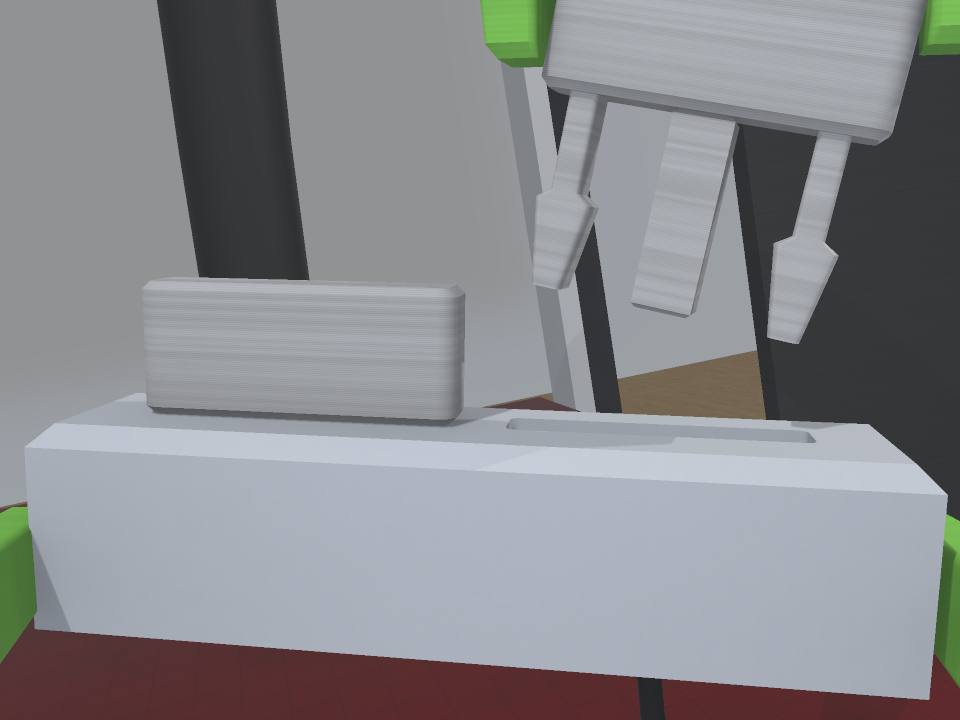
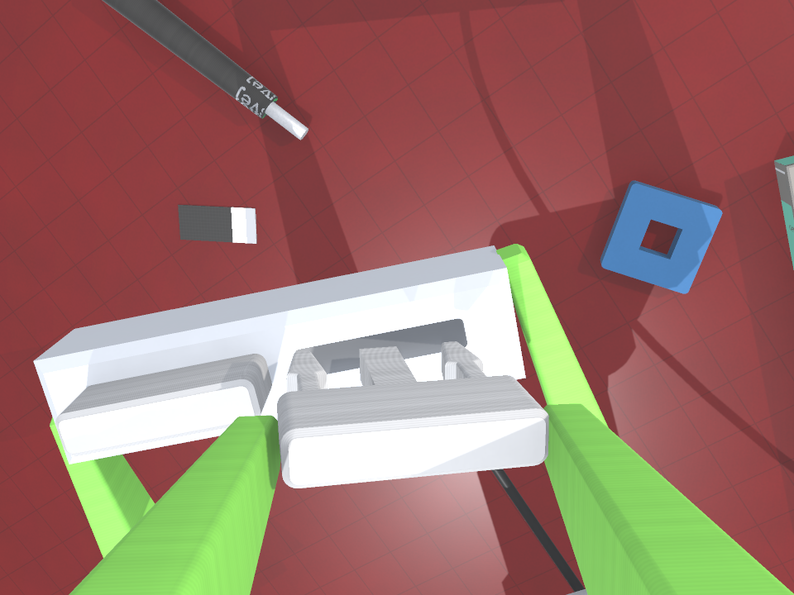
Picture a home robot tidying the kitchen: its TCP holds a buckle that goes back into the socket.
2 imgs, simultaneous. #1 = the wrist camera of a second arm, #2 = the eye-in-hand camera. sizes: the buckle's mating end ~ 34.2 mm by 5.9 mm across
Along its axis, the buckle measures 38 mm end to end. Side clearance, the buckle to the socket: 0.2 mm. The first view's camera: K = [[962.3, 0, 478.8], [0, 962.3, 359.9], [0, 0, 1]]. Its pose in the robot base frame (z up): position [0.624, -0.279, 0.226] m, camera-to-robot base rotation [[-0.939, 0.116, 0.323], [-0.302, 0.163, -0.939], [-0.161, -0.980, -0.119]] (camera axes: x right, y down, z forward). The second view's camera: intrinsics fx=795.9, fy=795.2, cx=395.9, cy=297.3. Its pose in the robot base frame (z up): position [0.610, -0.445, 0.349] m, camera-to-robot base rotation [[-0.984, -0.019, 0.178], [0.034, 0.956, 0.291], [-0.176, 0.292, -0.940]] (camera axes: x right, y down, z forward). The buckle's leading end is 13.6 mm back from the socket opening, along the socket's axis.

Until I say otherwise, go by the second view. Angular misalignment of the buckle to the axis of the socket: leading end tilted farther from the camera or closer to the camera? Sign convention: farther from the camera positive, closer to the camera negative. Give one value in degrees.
2
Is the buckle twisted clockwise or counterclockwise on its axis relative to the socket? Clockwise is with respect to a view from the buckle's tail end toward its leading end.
clockwise
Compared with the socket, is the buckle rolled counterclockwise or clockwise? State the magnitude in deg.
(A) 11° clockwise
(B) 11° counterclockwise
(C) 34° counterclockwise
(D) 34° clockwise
A
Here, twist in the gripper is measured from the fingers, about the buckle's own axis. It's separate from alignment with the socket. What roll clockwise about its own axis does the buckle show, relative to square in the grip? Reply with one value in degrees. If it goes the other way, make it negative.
2
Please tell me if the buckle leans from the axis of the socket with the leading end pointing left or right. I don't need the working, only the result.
left
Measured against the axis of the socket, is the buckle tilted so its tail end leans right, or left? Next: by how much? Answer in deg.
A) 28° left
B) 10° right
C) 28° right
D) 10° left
B
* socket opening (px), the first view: [657, 430]
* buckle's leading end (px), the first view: [662, 311]
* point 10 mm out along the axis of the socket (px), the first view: [660, 344]
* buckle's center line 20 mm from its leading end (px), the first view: [702, 137]
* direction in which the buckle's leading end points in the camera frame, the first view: [-0.19, 0.96, 0.19]
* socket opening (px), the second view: [380, 348]
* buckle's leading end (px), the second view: [377, 361]
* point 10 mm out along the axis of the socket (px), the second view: [379, 366]
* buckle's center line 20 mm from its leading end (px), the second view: [397, 401]
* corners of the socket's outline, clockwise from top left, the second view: [293, 350], [462, 317], [468, 347], [300, 379]
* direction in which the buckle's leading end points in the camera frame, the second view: [-0.18, -0.24, 0.95]
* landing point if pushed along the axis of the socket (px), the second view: [379, 338]
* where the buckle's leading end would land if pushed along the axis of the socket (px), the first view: [657, 426]
